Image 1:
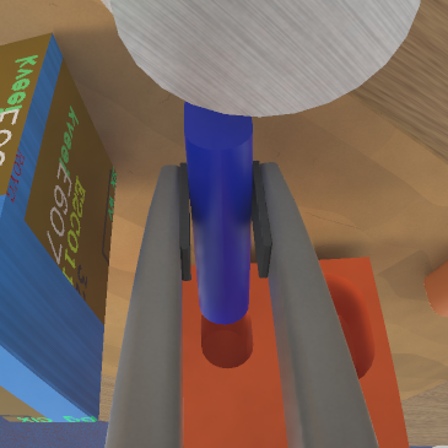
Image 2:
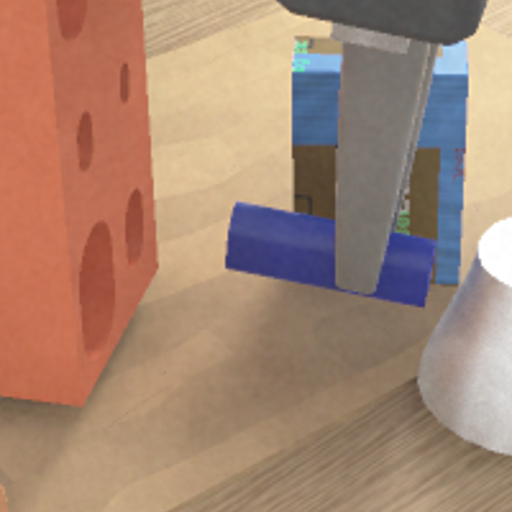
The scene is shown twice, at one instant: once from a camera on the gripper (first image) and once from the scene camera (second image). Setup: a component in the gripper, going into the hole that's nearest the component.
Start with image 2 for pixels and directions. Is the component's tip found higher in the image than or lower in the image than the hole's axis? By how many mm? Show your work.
Tip at (231, 235), hole at (134, 228)
Gap along the axis ≈ 31.4 mm
Pushed straight in, it lands at (136, 223)
Its miss has a component of 5.0 px up in the image
Scale that way ≈ 3.11 px/mm
Offset = 5.0 / 3.11 = 1.6 mm
Final answer: 1.6 mm higher

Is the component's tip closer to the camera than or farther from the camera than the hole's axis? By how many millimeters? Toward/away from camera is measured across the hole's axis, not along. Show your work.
Image 2: tip at (231, 235), hole at (134, 228)
Image 1: tip at (223, 291), hole at (226, 333)
Let g be the gap along the axis, d the offset away from image 2's camera, and s the offset downward in image 2
s ≈ -1.6 mm
In image 2 it looks 30.5 mm out along the axis: 0.96 g + 0.28 d = 30.5
In image 1 it looks -1.9 mm across the axis (right is positive): -0.9 d + 0.44 s = -1.9
Solving: g = 31.4 mm, d = 1.3 mm
Final answer: 1.3 mm farther

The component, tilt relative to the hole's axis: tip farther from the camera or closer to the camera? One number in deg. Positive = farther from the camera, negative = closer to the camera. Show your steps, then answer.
If it were straight, the component would be seen about 76° from end-on
It's seen about 82° from end-on
Its tail end leans 82 - 76 = 6° farther from the camera, so its tip points closer to the camera
Final answer: -6

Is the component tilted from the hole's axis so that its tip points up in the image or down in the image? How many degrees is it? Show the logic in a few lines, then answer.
Tip at (231, 235)
50 mm back along its center line: (385, 265)
If it were straight, that would be at (385, 254)
The difference has a component of 11.4 px down in the image
At about 3.13 px/mm, that's 11.4 / 3.13 = 3.6 mm
Its tail end leans asin(3.6 / 50) = 4° that way, so its tip points up in the image
Final answer: 4° up
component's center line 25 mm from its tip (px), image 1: (221, 237)
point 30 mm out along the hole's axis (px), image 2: (225, 239)
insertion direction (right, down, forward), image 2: [-0.99, -0.12, 0.09]
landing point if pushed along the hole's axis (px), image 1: (220, 335)

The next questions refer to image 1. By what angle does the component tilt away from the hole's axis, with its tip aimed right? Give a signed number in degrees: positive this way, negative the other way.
3

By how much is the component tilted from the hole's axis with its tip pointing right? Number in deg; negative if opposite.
3
